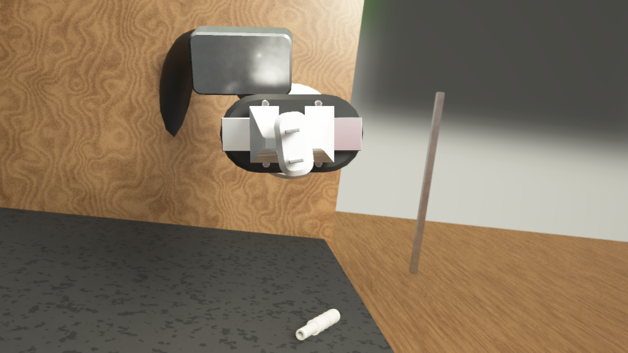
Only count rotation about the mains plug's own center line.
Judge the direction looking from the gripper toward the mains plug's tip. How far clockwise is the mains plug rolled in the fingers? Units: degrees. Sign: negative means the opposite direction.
7
